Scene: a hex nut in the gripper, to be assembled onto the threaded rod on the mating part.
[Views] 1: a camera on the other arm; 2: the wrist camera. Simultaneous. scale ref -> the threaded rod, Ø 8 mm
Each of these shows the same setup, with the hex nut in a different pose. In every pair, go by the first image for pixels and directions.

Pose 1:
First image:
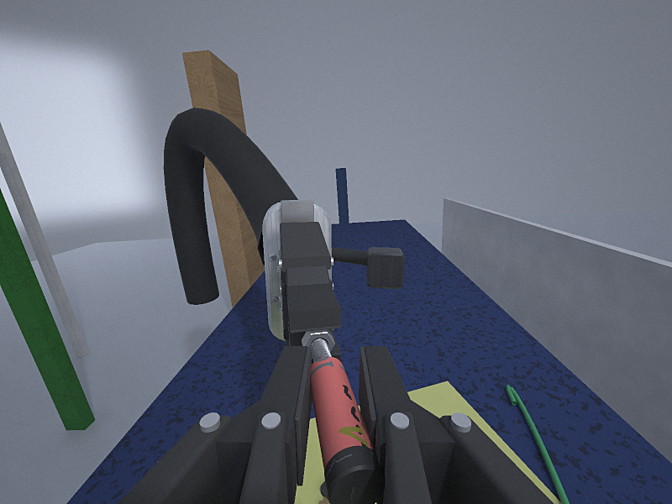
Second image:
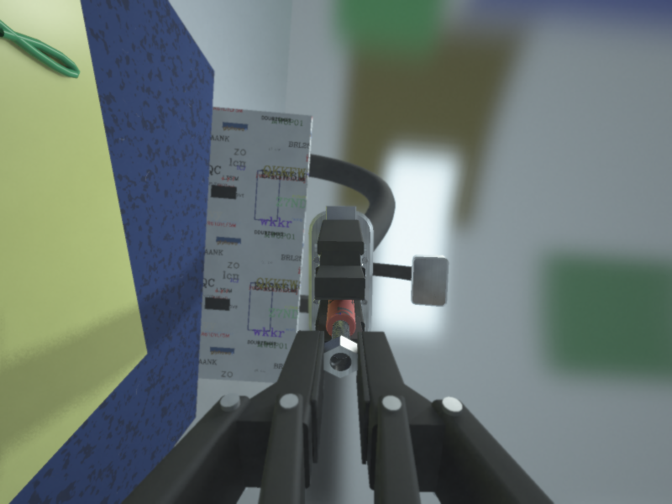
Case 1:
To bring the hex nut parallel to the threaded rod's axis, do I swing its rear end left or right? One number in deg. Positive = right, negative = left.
0

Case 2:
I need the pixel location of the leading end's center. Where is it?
[319, 346]

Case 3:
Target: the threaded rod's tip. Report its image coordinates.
[319, 346]

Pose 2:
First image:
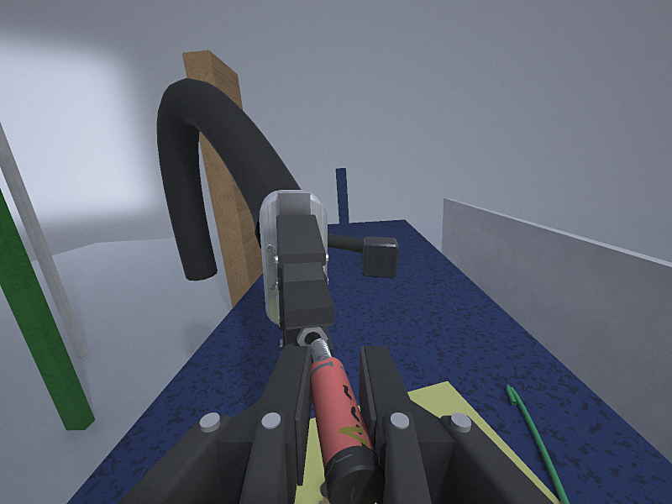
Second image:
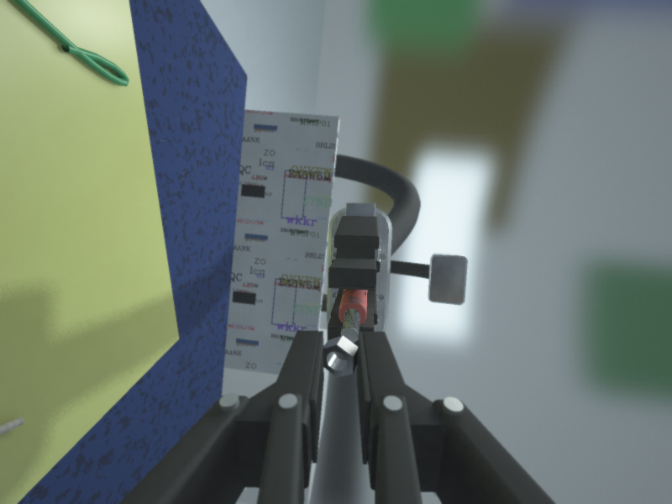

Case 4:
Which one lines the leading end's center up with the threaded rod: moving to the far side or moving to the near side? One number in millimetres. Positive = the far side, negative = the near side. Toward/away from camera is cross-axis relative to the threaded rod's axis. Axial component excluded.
-2

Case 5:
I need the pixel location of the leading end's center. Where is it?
[312, 340]

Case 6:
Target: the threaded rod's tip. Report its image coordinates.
[319, 346]

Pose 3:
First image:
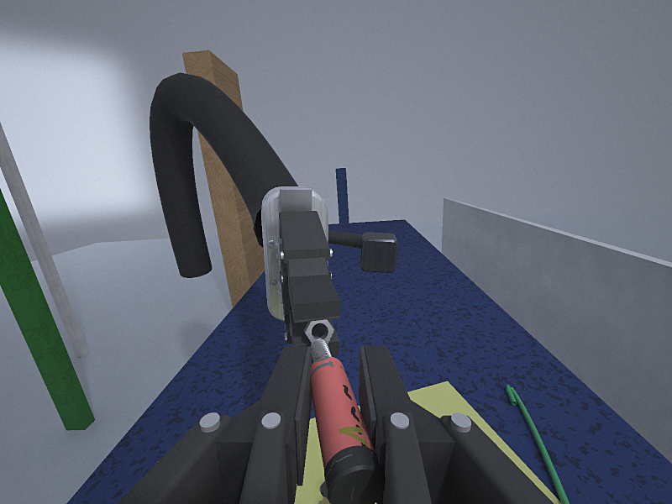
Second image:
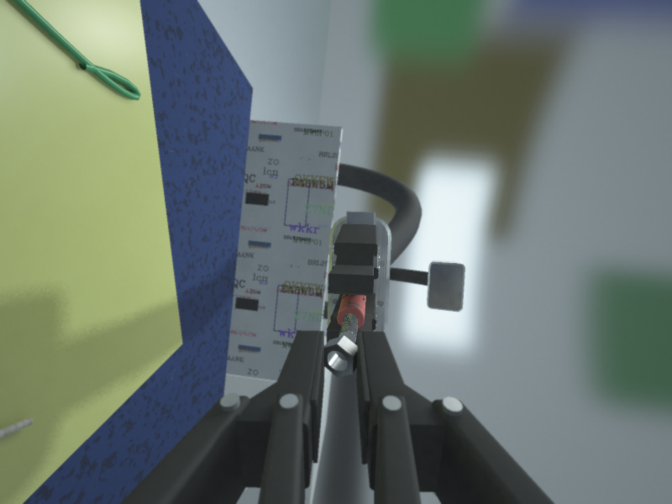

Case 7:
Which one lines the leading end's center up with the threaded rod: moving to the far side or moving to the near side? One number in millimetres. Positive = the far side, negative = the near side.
-1

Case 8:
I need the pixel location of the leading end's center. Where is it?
[319, 331]

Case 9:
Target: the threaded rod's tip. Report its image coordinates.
[319, 346]

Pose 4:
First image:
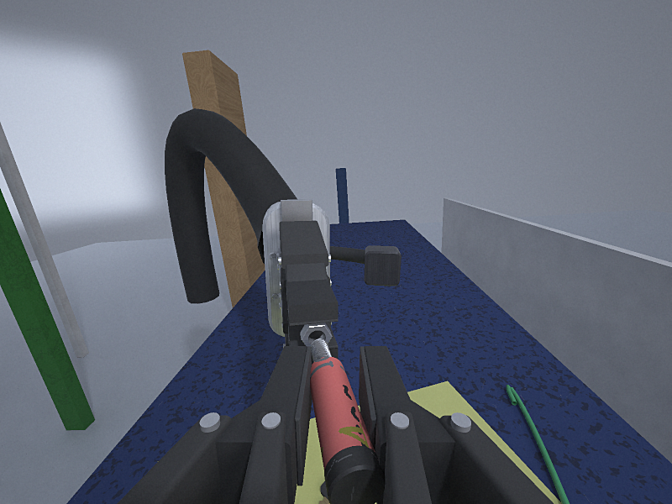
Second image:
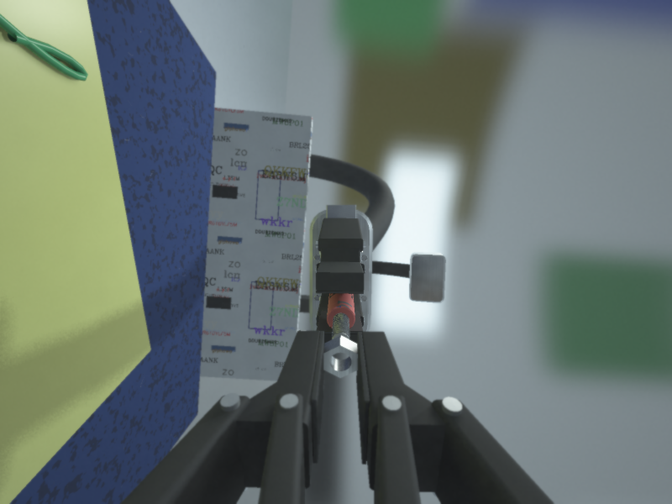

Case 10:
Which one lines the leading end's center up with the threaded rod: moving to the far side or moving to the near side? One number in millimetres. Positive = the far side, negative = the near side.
0

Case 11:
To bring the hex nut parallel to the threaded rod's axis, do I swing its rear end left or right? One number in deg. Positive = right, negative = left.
0

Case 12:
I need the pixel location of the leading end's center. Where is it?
[317, 338]

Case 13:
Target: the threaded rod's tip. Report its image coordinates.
[319, 346]

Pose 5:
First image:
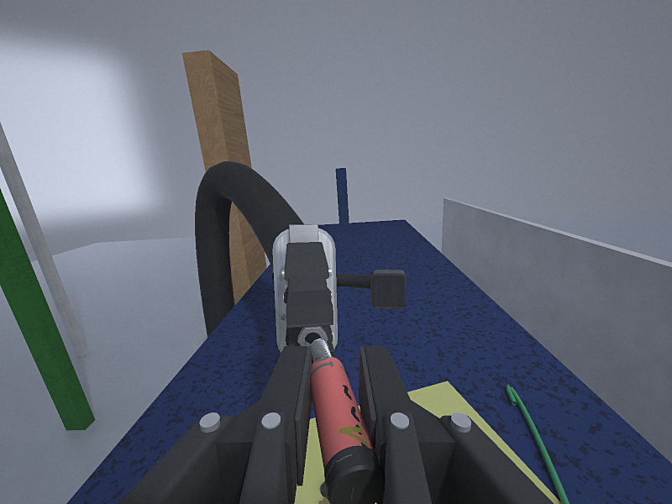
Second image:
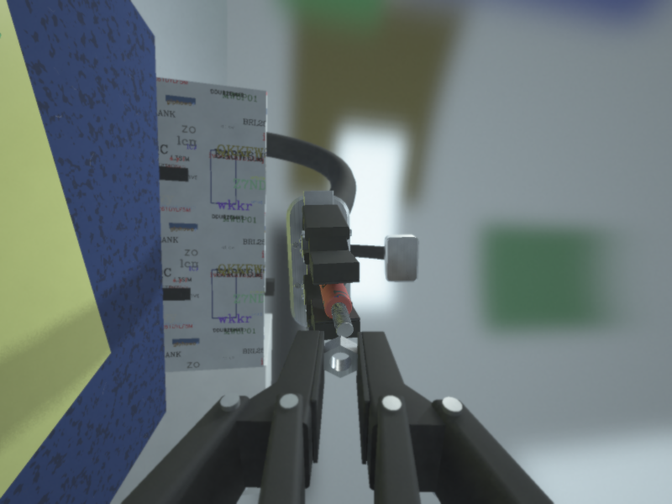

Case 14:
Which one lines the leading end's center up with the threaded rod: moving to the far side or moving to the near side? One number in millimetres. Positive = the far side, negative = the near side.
-3

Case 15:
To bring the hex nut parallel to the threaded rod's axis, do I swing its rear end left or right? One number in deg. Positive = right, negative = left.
-2

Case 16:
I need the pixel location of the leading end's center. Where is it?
[313, 340]

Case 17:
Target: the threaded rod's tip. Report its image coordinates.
[319, 346]
